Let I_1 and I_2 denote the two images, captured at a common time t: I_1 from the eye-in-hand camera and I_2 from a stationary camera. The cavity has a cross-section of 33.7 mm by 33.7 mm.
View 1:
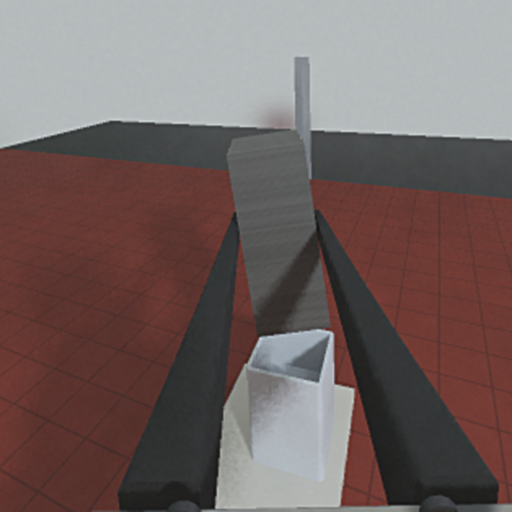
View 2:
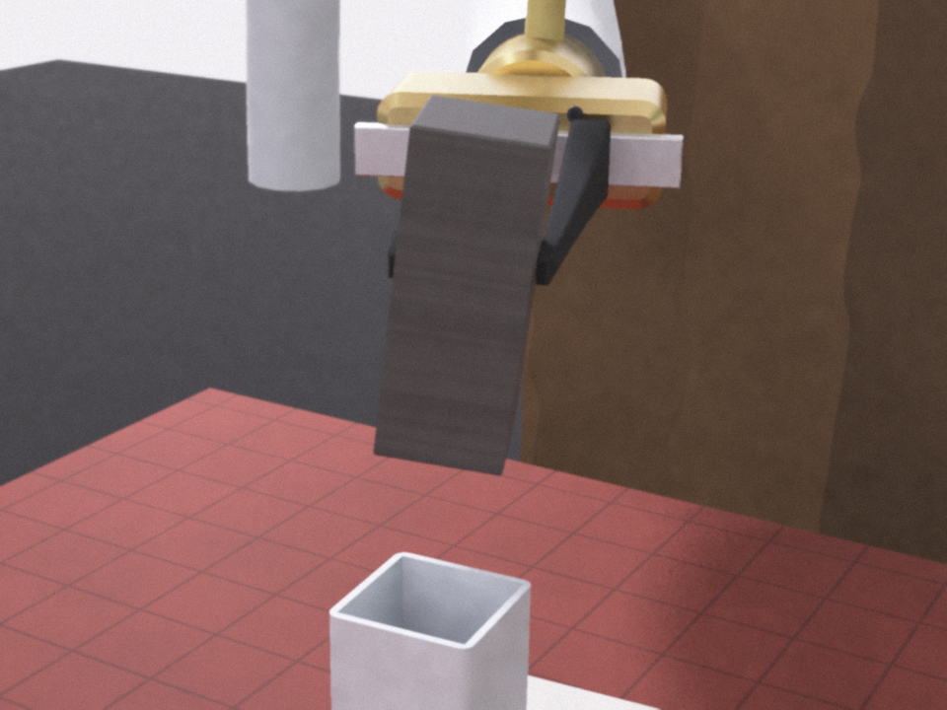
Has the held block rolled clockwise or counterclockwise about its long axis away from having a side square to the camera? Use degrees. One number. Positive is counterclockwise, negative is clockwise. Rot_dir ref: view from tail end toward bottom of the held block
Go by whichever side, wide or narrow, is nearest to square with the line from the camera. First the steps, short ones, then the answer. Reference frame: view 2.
Across its bottom, its midline runs from [386, 429] to [505, 449]
Square to the camera, that would run from [385, 431] to [506, 447]
So it's rolled about 5° clockwise
=> -5

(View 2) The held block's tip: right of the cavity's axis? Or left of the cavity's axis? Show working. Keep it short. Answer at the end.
Bottom at [446, 439], cavity at [431, 597]
Gap along the axis ≈ 34.2 mm
Pushed straight in, it lands at [444, 565]
Its miss has a component of 12.6 px right
Scale that way ≈ 4.07 px/mm
Offset = 12.6 / 4.07 = 3.1 mm
=> Right

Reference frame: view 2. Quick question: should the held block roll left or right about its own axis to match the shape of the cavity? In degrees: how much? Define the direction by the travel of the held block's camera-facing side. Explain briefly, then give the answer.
Across its bottom, its midline runs from [386, 429] to [505, 449]
Matched to the cavity, that would run from [392, 422] to [500, 457]
So it's rolled about 19° right
=> Left, 19°

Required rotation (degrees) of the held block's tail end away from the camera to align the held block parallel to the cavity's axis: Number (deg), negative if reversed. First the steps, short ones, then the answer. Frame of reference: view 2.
Bottom at [446, 439]
50 mm back along its center line: [471, 246]
If it were straight, that would be at [447, 241]
The difference has a component of 3.2 px closer to the camera
At about 1.15 px/mm, that's 3.2 / 1.15 = 2.8 mm
Its tail end leans asin(2.8 / 50) = 3° that way, so its bottom points farther from the camera
=> 3

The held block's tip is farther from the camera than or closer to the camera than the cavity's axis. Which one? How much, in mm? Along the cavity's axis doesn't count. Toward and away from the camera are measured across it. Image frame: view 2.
Farther, 17.1 mm

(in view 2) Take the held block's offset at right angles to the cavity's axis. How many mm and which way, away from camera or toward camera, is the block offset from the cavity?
17.1 mm away from the camera.
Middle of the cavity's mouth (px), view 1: [292, 349]
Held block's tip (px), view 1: [291, 311]
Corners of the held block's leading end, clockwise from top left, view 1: [259, 297], [319, 289], [329, 328], [259, 337]
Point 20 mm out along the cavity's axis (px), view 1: [291, 314]
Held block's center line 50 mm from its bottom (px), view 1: [275, 207]
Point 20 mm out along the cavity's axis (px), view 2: [432, 522]
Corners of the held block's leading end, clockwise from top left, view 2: [396, 405], [511, 424], [499, 475], [375, 455]
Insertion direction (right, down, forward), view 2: [-0.01, 0.94, 0.34]
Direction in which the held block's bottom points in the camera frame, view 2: [-0.12, 0.91, 0.39]
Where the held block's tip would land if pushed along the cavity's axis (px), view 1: [293, 376]
